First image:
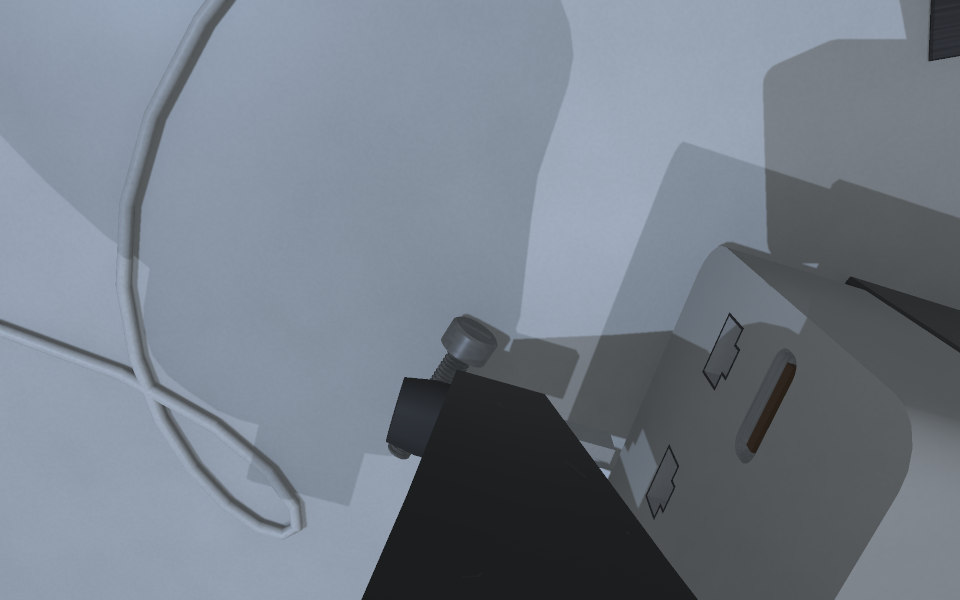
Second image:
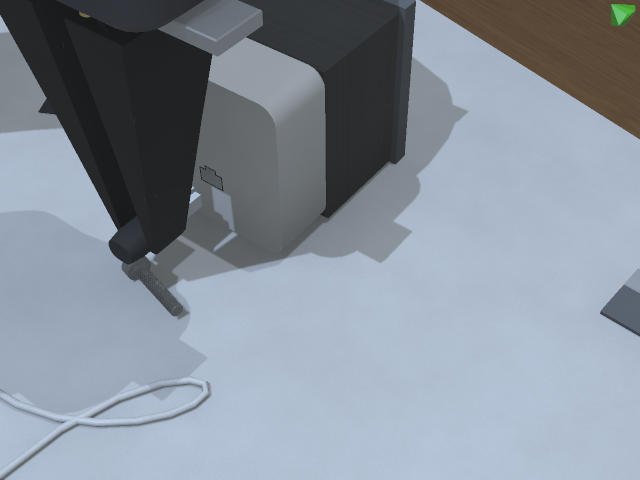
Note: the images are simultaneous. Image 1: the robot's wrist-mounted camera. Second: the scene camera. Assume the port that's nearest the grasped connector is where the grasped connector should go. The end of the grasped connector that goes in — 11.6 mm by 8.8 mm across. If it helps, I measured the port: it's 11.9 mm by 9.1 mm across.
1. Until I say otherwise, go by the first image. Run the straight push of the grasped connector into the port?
Yes. It's lined up and straight, so push it straight in.

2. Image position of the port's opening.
(661, 481)

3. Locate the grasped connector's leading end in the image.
(602, 465)

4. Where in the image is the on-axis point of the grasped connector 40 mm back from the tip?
(408, 412)

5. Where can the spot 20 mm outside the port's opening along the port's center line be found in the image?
(567, 456)

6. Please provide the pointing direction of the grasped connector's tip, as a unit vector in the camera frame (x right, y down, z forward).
[0.95, 0.28, 0.10]

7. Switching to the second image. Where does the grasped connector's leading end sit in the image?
(191, 194)

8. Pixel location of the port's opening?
(211, 178)

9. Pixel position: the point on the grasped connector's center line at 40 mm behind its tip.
(124, 248)

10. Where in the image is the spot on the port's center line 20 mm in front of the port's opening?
(179, 204)

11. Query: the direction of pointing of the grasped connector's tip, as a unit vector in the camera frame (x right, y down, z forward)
[0.60, -0.58, 0.55]

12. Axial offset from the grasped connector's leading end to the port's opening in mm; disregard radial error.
12.5 mm

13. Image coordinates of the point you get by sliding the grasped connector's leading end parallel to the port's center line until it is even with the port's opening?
(211, 178)

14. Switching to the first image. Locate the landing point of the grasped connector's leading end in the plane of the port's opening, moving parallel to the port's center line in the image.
(661, 481)
